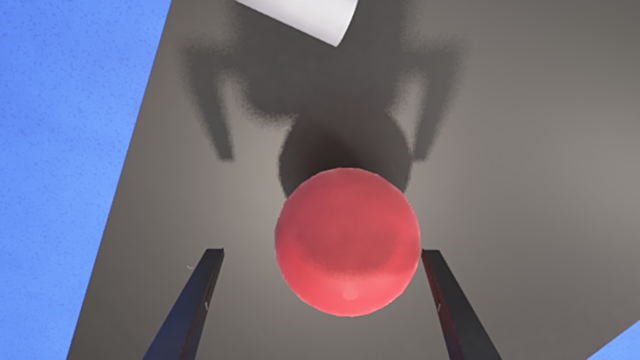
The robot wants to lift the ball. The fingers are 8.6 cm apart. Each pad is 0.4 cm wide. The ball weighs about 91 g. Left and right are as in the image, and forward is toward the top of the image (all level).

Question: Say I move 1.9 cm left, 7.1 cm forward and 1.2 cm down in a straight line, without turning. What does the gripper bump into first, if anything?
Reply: The ball
